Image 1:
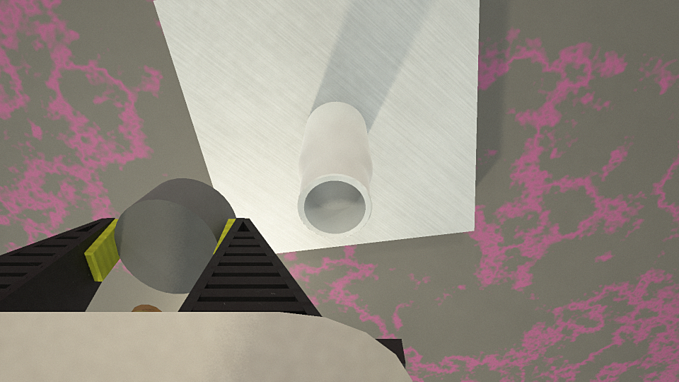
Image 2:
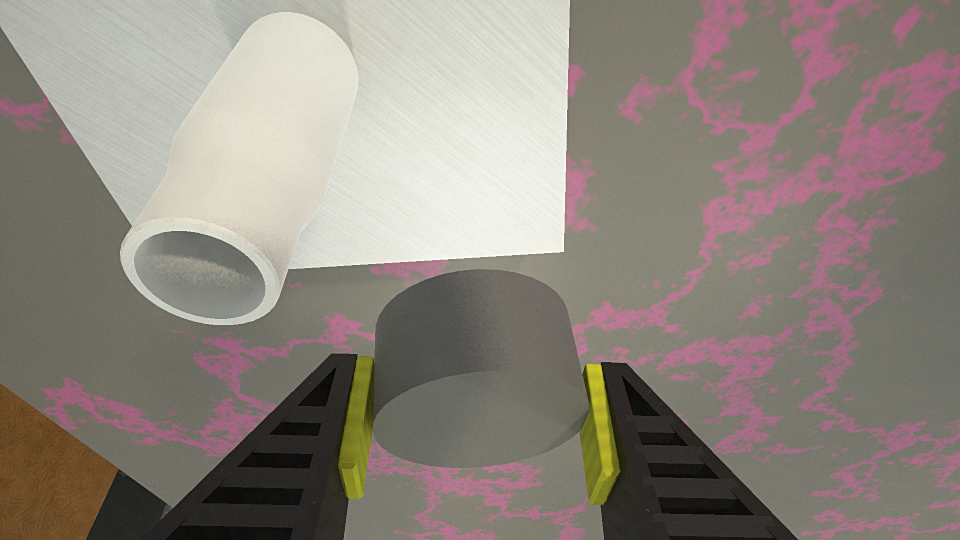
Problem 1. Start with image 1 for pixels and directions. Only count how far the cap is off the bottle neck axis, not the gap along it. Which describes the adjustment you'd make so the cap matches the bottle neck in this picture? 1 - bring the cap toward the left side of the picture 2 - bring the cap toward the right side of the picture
2
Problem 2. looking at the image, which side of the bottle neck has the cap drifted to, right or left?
left
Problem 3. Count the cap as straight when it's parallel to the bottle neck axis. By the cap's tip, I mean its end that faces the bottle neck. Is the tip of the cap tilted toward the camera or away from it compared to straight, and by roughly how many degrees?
Away from the camera, 3.4°
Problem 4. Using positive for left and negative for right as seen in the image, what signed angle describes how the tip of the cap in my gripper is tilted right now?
-6.9°
